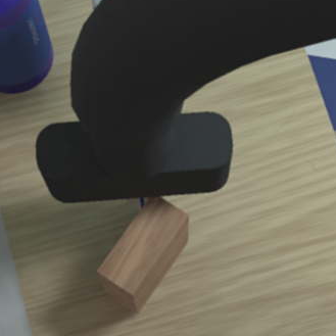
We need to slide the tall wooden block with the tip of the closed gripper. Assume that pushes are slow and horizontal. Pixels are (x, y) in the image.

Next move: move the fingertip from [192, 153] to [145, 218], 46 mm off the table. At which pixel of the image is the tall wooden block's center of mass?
[145, 255]

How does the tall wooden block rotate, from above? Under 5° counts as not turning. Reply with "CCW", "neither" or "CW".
CCW
